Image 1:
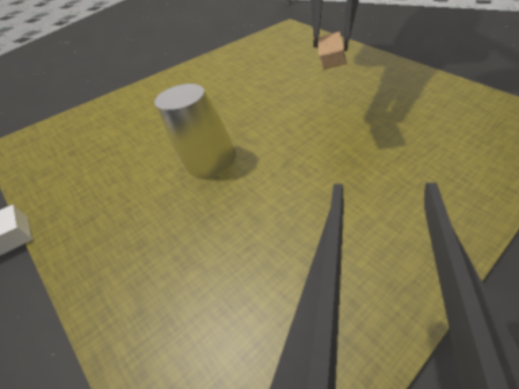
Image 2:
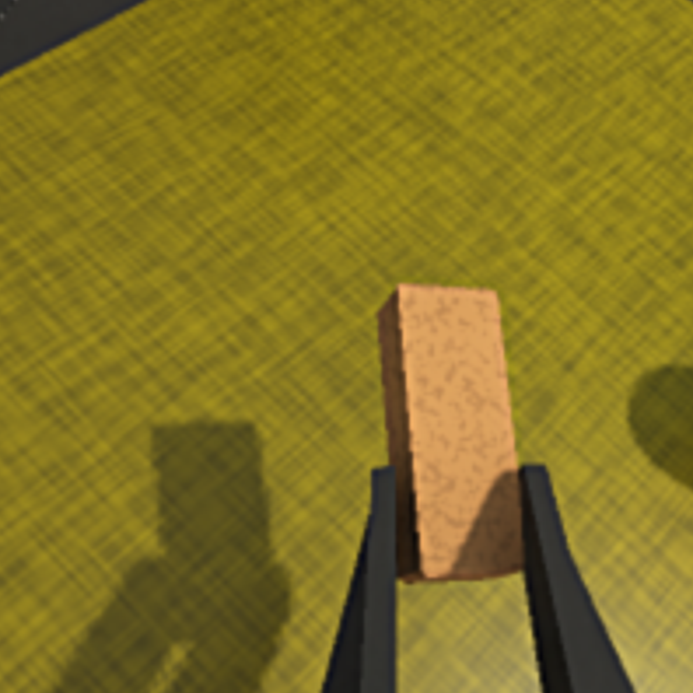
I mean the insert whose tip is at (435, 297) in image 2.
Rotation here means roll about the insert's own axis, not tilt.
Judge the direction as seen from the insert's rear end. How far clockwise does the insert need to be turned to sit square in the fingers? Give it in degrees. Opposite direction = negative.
-19.6

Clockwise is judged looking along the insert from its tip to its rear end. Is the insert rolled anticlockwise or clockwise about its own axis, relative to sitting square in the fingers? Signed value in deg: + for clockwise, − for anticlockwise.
-19.6

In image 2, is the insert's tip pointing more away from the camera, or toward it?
away

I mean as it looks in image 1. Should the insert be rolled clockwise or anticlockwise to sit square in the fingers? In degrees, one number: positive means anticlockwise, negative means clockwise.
-19.6

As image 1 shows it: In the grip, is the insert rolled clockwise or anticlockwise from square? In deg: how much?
anticlockwise, 19.6°

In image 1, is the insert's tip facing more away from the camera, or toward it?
toward
